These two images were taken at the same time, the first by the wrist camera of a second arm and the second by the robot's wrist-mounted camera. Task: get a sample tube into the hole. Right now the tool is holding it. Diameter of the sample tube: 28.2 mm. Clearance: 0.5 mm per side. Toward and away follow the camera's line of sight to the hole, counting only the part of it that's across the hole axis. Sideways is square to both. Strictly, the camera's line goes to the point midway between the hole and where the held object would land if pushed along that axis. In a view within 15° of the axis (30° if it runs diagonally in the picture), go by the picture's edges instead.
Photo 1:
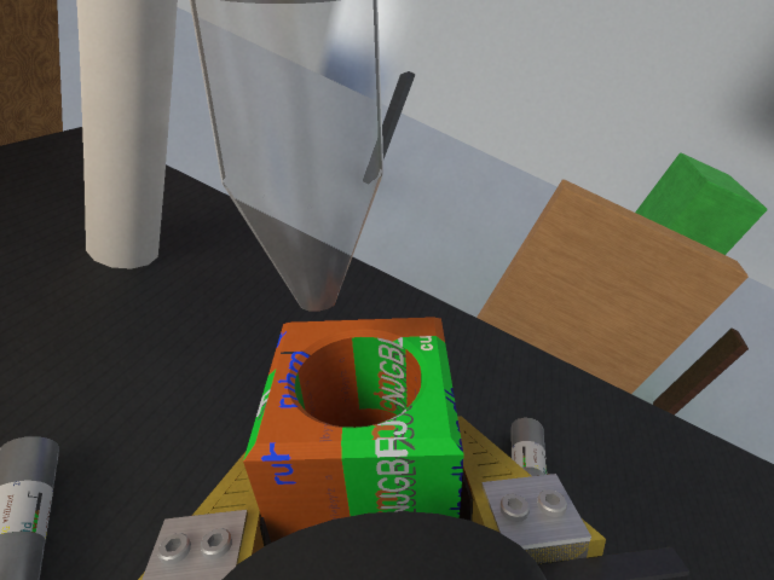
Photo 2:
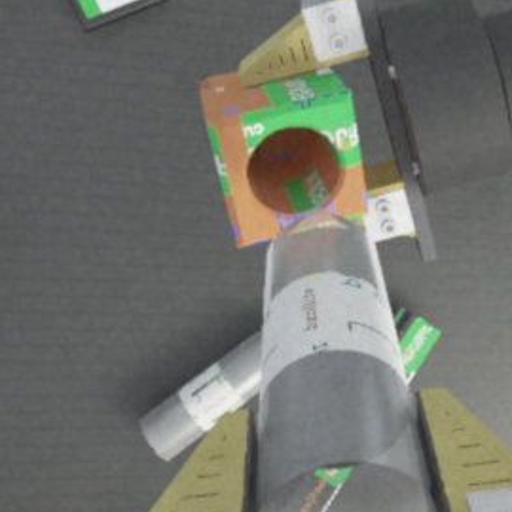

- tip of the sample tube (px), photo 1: [317, 303]
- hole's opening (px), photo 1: [358, 372]
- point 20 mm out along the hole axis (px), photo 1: [350, 300]
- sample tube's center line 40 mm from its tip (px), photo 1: [295, 86]
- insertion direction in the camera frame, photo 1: [0.04, 0.83, 0.55]
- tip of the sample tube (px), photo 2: [318, 218]
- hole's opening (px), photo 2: [295, 172]
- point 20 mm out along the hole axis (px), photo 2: [306, 198]
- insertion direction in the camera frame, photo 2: [-0.25, -0.39, 0.89]
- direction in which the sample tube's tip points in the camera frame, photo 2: [-0.09, -0.41, 0.91]
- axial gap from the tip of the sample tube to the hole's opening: 21.0 mm
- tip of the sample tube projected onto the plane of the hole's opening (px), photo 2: [304, 189]
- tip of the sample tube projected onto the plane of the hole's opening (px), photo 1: [329, 379]

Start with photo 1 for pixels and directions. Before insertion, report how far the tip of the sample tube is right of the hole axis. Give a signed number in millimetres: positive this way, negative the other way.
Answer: -6.6

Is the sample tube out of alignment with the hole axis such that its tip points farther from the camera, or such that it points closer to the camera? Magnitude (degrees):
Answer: closer, 8.7°

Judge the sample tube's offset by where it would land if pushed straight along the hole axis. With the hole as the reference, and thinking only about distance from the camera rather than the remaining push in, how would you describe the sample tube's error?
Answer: Closer to the camera than the target

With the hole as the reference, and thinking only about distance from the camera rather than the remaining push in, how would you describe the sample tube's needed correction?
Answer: Further from the camera

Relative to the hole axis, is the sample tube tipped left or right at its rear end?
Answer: right

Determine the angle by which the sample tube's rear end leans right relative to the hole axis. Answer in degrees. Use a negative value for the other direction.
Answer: 2.0

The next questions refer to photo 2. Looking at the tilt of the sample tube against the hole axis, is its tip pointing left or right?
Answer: right
